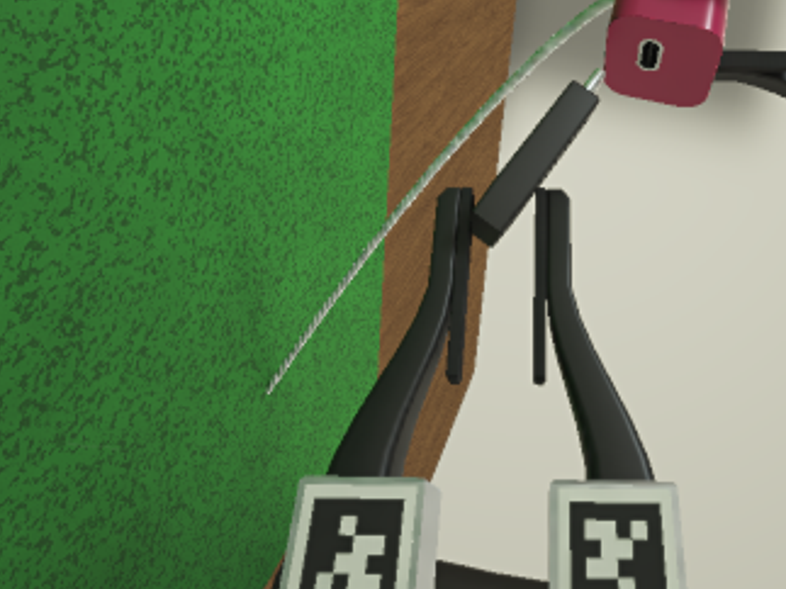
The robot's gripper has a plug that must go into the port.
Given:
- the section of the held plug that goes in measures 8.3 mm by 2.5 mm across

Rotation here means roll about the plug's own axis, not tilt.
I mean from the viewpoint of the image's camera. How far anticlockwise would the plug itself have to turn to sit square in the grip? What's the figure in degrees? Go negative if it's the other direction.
13

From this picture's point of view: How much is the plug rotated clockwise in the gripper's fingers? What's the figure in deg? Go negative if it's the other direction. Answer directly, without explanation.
13
